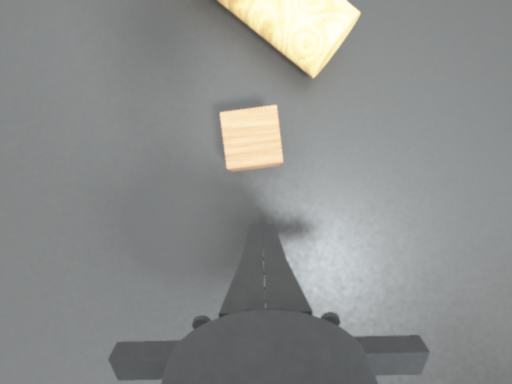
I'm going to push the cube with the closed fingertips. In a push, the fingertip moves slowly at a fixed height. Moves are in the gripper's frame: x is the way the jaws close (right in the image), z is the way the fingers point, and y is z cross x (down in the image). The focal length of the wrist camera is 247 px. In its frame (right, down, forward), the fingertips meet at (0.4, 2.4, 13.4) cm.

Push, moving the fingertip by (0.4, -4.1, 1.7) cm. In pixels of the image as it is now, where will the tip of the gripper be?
(267, 154)

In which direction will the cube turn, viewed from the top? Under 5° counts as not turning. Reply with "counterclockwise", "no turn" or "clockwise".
counterclockwise

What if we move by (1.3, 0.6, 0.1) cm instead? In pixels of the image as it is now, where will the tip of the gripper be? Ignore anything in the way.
(286, 243)

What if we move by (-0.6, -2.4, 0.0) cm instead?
(250, 195)
